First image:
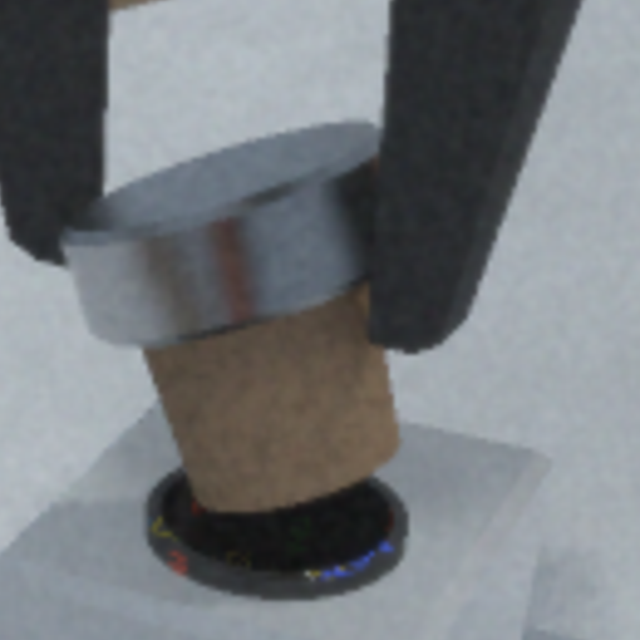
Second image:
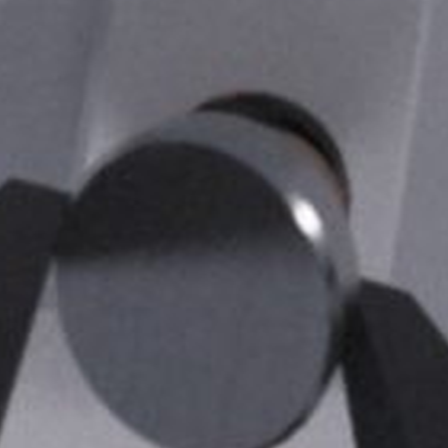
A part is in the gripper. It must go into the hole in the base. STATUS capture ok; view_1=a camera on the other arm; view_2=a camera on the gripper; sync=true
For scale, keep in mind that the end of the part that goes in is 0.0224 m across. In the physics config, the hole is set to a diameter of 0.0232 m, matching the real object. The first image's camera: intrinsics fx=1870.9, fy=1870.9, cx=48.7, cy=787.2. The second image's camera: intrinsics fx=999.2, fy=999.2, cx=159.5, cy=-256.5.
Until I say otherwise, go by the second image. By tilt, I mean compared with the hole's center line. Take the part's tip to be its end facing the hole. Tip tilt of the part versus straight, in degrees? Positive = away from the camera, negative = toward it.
+9.0°
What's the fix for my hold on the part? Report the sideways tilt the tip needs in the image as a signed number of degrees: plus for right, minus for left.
-19.1°
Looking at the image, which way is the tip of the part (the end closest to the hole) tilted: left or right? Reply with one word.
right
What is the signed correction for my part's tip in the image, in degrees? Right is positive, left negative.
-19.1°
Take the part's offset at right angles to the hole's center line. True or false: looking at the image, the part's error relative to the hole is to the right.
True
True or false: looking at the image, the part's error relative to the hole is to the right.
True
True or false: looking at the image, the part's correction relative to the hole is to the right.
False
